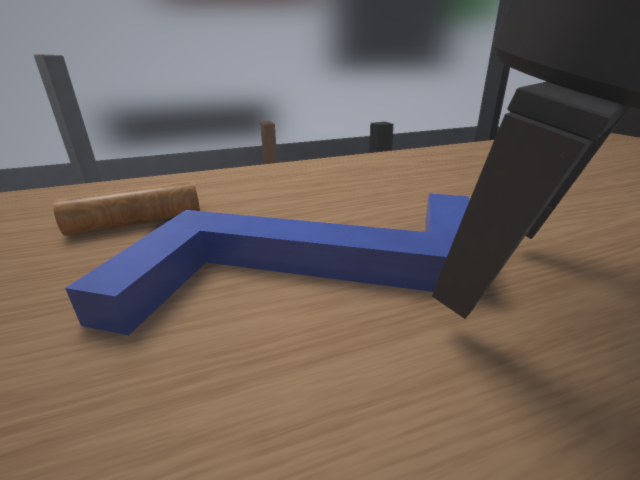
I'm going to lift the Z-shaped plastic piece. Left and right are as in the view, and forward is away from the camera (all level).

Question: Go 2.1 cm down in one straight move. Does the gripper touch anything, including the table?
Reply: Yes
